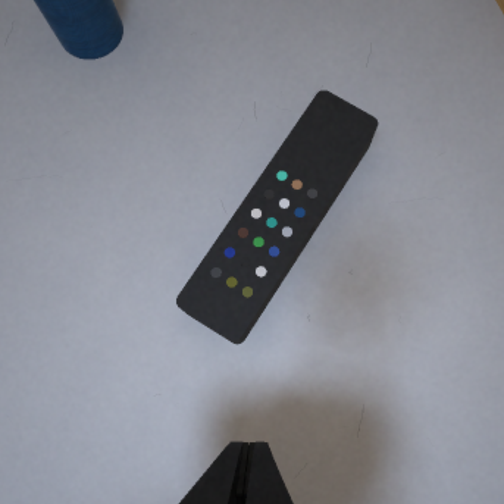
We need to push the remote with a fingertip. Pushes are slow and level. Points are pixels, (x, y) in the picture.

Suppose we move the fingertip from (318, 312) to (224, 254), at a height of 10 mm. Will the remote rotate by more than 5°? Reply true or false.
true
